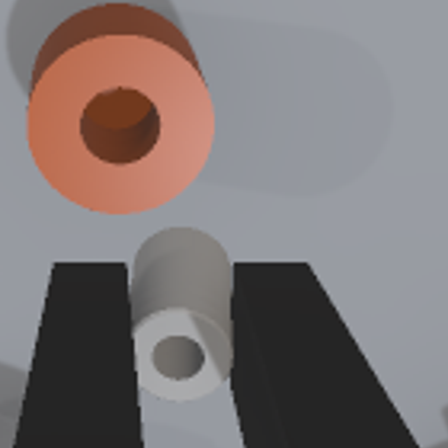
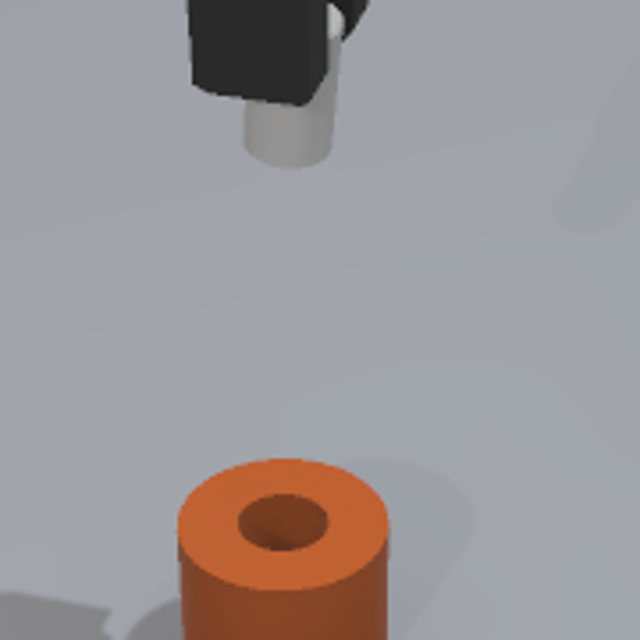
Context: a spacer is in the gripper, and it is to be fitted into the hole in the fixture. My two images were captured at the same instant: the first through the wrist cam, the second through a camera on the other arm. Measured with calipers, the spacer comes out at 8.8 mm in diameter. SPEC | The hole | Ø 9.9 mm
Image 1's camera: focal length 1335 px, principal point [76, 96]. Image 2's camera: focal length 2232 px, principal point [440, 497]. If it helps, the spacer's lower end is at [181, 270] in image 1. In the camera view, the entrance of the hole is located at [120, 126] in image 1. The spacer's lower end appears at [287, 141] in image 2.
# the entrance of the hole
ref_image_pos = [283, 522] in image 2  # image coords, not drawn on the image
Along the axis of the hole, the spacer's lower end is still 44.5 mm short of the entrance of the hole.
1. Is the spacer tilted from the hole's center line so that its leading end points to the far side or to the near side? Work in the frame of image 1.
Near side
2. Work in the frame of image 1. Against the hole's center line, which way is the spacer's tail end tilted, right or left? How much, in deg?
6° left
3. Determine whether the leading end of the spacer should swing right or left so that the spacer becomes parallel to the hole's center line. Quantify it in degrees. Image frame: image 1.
6° left
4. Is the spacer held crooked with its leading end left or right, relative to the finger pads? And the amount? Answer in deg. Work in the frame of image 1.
5° right
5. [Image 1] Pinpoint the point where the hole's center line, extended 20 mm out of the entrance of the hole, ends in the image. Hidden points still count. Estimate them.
[126, 180]
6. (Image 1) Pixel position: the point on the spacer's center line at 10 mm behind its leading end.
[179, 329]
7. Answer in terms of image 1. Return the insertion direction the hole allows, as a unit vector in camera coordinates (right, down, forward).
[0.00, -0.27, 0.96]
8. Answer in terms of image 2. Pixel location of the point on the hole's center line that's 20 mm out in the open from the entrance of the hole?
[280, 371]
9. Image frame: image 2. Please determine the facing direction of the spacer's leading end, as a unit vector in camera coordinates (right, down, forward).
[-0.11, 0.71, 0.70]
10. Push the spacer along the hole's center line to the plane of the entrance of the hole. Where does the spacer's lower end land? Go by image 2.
[292, 499]
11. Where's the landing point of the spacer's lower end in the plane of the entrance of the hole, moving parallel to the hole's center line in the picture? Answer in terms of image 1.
[154, 125]
